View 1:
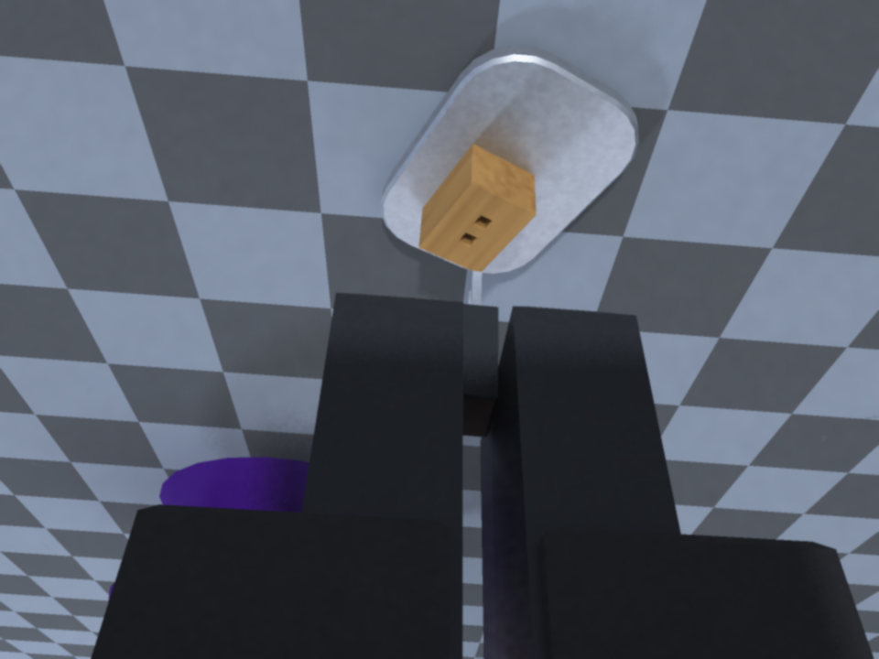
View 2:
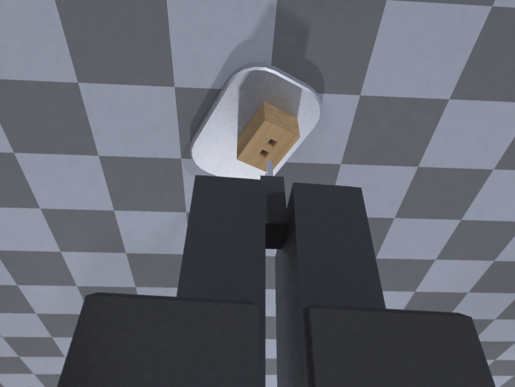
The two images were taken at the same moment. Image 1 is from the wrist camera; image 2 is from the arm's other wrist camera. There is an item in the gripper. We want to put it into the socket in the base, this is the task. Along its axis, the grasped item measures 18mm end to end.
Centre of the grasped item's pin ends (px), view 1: x=475, y=284
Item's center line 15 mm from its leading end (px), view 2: x=271, y=223
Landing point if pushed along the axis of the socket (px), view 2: x=267, y=145
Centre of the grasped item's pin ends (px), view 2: x=268, y=168
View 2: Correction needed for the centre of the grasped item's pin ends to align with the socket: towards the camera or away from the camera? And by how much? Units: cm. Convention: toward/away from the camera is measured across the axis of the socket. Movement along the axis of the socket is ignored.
Away, 0.1 cm
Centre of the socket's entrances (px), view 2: x=267, y=148
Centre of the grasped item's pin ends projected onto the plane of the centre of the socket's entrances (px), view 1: x=476, y=236
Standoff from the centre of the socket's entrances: 0.8 cm
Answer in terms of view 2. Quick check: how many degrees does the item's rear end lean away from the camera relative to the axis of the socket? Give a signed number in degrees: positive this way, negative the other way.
0
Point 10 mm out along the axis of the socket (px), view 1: x=473, y=293
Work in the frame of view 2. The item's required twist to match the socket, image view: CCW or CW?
CW
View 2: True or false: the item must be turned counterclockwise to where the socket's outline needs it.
False
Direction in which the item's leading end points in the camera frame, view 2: [-0.02, -0.72, 0.70]
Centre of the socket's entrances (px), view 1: x=475, y=231
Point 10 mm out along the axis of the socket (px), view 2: x=269, y=179
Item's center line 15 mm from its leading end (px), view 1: x=471, y=391
